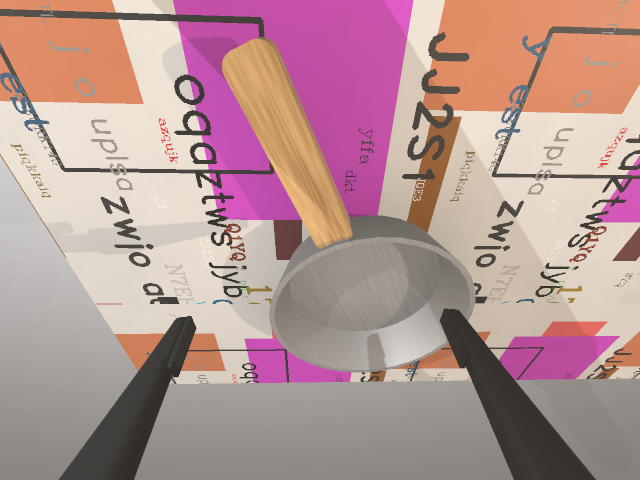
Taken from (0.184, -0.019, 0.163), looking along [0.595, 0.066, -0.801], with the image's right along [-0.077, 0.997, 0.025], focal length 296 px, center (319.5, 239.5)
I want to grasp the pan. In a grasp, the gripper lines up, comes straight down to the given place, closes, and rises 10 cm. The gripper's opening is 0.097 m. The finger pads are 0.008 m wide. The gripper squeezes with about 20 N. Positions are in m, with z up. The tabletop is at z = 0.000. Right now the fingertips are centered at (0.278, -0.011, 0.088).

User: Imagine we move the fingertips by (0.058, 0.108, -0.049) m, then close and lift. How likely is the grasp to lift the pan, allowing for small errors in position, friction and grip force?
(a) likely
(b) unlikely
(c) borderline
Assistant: b

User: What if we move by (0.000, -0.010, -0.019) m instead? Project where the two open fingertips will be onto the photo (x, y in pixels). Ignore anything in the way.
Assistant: (184, 285) and (404, 279)

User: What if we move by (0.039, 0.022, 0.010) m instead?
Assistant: (254, 395) and (469, 388)
